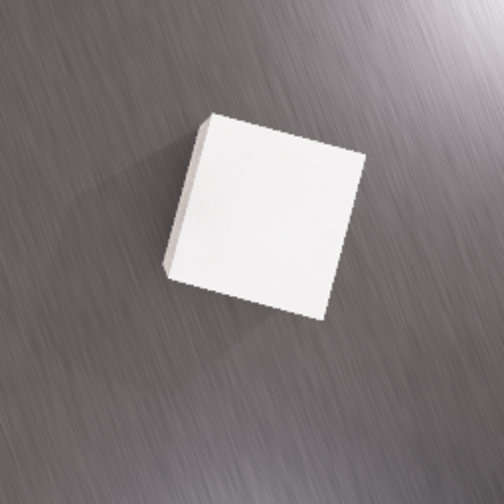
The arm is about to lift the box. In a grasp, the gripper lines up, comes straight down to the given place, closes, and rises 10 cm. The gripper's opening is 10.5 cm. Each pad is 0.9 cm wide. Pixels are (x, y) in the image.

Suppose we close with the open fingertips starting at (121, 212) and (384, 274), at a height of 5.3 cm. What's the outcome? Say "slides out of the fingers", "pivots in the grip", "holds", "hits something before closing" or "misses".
holds
